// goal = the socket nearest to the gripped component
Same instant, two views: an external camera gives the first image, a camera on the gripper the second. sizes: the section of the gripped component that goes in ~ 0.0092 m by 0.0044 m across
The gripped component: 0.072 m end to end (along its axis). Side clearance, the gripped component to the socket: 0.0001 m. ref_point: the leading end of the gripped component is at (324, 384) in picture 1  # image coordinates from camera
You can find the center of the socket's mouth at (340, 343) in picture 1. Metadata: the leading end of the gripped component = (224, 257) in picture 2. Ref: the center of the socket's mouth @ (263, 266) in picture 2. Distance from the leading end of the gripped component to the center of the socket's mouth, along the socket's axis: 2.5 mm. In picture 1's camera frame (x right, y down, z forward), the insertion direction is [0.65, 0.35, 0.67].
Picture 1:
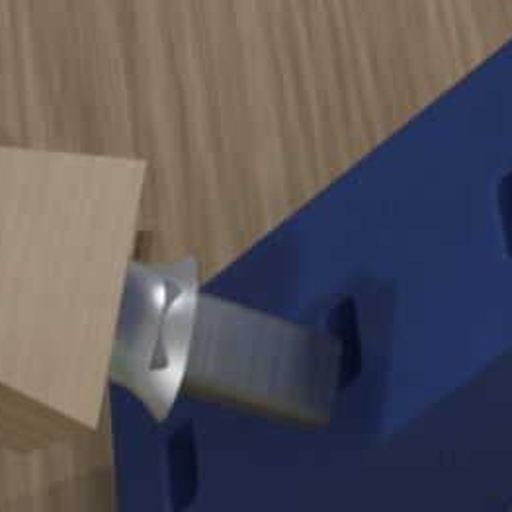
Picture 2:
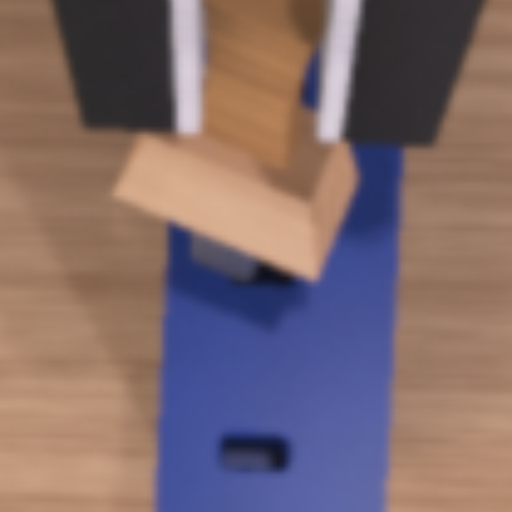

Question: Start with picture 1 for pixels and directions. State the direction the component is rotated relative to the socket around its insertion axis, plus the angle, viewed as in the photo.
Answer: clockwise, 20°

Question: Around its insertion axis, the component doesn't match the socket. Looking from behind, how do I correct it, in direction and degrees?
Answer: Counter-clockwise by 20°

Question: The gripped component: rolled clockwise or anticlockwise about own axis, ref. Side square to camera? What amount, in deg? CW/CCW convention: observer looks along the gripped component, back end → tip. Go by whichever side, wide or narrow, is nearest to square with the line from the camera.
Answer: 21° anticlockwise

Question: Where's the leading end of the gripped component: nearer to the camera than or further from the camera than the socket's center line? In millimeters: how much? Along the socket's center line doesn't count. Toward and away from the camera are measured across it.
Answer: 3.3 mm nearer

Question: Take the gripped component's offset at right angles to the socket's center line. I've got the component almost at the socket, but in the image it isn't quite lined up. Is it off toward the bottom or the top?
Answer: bottom

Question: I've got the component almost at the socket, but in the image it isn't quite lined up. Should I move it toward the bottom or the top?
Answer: top

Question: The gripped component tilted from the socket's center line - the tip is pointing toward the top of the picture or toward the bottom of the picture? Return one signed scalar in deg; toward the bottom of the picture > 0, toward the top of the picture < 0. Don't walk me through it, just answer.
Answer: 0

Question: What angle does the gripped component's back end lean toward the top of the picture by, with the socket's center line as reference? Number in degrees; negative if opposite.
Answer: 0

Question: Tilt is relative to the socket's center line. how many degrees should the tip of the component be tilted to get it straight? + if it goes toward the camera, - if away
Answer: -5°

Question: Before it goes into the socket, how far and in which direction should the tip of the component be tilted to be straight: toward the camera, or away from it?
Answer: 5° away from the camera

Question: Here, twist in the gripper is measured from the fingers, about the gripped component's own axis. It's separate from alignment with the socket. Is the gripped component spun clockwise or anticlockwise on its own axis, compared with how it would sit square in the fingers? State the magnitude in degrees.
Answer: 19° clockwise
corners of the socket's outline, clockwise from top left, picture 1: (320, 314), (350, 291), (360, 372), (330, 395)
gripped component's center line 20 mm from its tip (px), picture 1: (147, 328)
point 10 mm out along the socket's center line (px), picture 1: (260, 316)
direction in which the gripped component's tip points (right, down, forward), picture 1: [0.71, 0.36, 0.60]
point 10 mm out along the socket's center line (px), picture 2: (264, 247)
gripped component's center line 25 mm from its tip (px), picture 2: (235, 192)
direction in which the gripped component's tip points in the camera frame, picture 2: [-0.07, 0.06, 1.00]
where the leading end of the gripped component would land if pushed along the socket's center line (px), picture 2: (224, 261)
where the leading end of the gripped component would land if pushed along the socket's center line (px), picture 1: (344, 391)

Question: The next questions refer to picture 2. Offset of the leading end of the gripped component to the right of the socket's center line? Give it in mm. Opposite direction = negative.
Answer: -5.4
